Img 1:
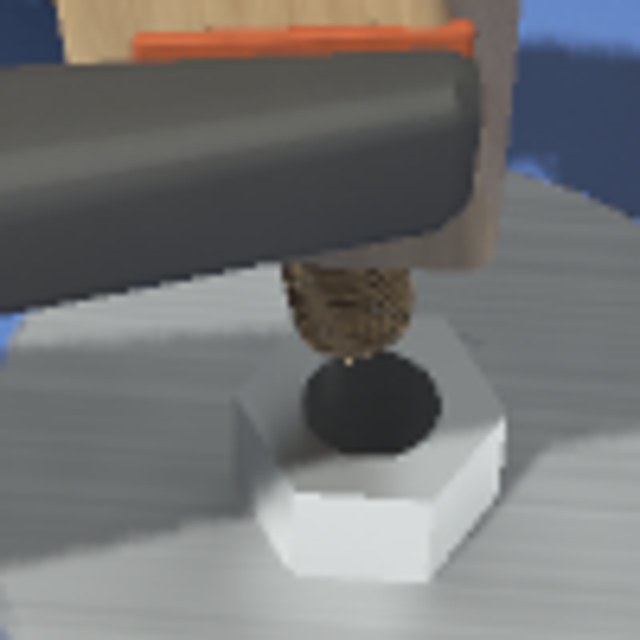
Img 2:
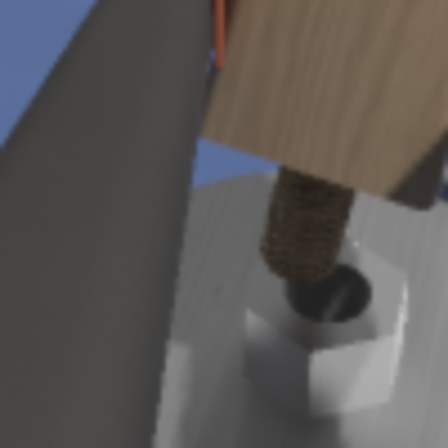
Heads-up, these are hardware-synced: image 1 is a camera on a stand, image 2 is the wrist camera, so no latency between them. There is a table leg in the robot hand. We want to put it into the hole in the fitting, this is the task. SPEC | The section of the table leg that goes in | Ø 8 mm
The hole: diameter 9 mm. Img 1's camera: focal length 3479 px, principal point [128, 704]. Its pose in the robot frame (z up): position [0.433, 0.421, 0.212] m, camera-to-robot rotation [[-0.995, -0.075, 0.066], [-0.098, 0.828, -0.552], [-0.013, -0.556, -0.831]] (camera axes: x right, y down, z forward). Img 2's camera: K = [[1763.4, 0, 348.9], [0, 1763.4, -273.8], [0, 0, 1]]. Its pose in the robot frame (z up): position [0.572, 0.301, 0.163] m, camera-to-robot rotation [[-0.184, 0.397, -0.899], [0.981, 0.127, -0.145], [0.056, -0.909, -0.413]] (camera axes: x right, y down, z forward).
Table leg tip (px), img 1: [353, 309]
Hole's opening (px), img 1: [371, 403]
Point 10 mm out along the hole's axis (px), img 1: [378, 302]
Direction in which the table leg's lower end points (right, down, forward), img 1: [0.15, 0.42, 0.89]
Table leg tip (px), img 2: [298, 254]
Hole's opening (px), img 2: [328, 291]
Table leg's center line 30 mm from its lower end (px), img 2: [355, 36]
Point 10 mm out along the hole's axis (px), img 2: [333, 213]
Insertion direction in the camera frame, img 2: [-0.06, 0.91, 0.41]
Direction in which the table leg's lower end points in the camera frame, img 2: [-0.19, 0.82, 0.54]
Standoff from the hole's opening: 6 mm
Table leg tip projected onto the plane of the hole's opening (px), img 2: [295, 296]
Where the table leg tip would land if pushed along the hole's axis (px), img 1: [349, 365]

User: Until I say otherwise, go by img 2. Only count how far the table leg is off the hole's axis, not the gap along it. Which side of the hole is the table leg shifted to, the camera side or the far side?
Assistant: The camera side, 1 mm.

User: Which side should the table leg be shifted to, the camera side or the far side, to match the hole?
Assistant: The far side, 1 mm.

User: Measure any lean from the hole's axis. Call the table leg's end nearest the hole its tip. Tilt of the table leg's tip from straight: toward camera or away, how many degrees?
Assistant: Away, 8.6°

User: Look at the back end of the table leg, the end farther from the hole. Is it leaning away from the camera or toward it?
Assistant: Toward it

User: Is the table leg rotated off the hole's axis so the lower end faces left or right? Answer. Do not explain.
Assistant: Left

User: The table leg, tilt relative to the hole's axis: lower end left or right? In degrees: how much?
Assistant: Left, 8.0°

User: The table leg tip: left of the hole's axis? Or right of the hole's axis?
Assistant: Left

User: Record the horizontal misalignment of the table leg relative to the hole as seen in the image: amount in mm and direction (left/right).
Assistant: 3 mm left
